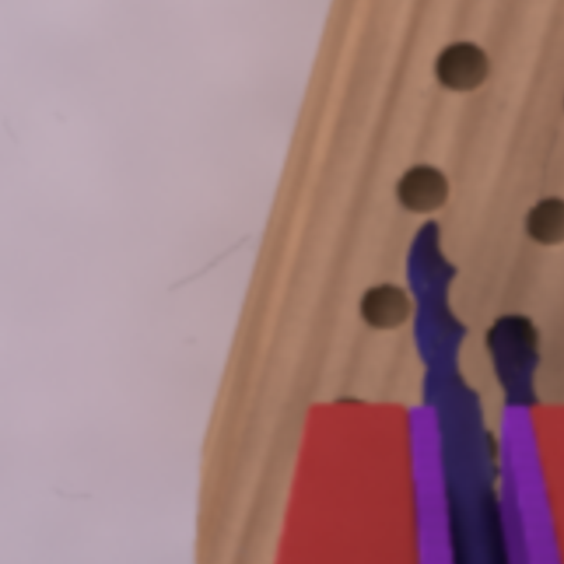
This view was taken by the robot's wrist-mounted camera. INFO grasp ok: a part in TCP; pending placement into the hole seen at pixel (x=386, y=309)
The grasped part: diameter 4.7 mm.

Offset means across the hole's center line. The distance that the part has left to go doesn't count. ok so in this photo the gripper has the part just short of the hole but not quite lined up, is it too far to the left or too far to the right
too far to the right
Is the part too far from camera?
No
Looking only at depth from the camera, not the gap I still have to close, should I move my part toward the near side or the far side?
Toward the far side.
